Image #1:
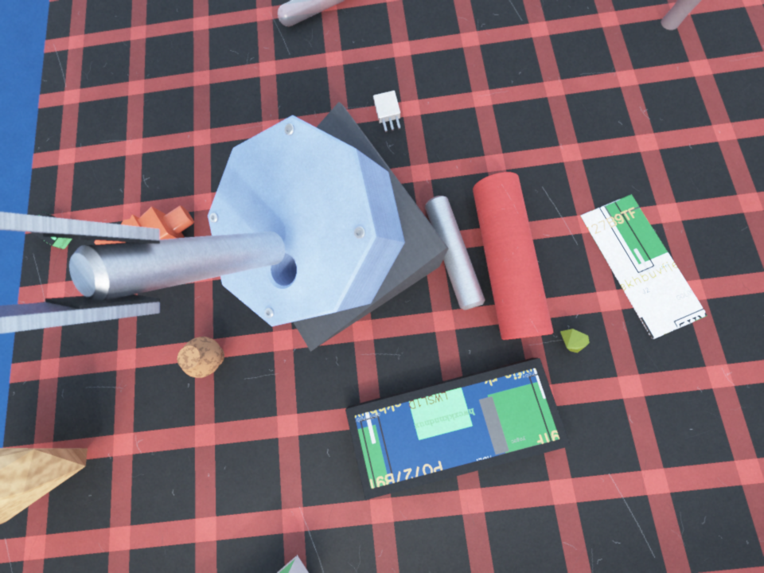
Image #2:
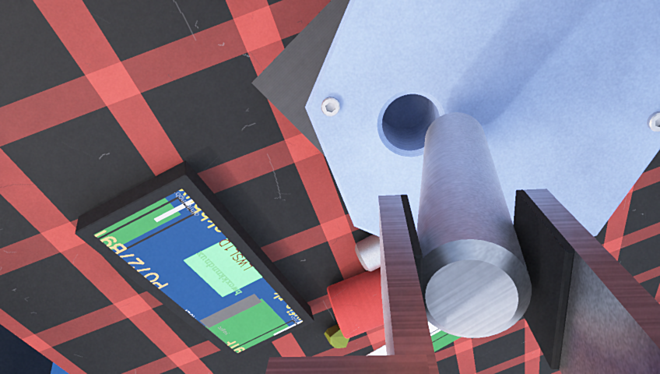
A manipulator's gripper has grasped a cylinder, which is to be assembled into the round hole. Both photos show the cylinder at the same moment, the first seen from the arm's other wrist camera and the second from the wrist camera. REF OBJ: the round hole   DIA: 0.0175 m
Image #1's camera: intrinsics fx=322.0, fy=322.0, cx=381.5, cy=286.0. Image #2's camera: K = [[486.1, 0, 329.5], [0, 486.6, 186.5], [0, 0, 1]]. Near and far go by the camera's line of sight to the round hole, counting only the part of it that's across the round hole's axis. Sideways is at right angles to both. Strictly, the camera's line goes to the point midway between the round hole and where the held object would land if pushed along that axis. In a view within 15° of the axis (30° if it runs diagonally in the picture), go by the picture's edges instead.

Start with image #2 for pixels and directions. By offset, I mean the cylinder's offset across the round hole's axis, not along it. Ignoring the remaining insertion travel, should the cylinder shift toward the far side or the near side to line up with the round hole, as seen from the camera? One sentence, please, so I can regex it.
It should shift toward the near side.
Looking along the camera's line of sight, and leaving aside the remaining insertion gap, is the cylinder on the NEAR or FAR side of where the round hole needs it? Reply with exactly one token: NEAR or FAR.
FAR
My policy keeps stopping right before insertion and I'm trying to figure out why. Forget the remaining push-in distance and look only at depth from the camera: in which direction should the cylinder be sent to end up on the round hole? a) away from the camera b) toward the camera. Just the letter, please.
b
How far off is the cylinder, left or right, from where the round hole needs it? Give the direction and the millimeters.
8.6 mm right
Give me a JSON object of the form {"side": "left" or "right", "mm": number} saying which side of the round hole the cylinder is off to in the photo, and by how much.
{"side": "right", "mm": 8.6}
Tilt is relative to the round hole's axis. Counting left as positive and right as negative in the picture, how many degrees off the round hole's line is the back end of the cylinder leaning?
8°
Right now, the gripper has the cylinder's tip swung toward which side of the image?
Right
